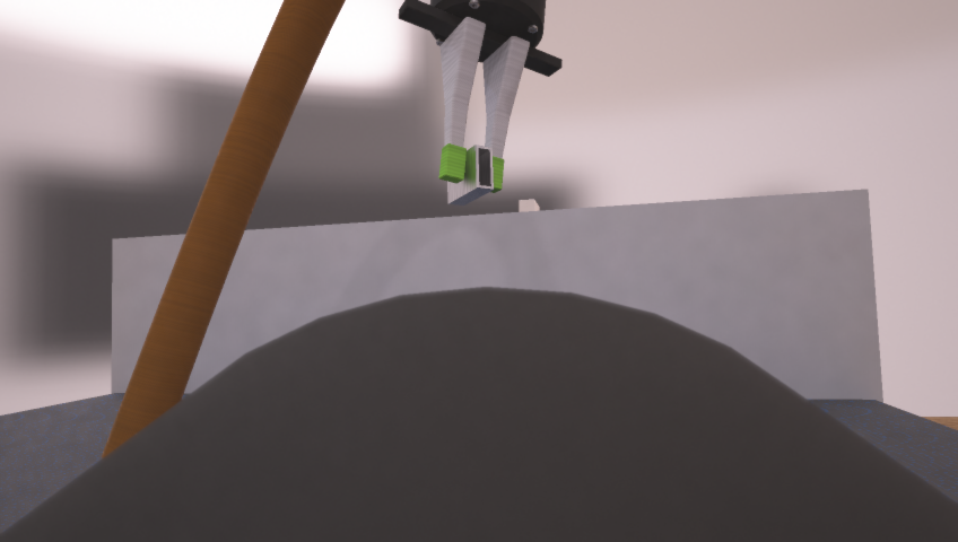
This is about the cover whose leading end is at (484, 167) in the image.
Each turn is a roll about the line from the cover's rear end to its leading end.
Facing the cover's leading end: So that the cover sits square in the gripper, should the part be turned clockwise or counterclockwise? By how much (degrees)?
clockwise, 7 degrees

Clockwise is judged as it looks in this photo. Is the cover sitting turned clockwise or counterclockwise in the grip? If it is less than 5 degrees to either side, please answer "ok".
counterclockwise

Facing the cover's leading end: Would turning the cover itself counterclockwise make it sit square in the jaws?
no

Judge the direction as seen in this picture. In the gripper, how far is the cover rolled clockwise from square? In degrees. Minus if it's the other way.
-7
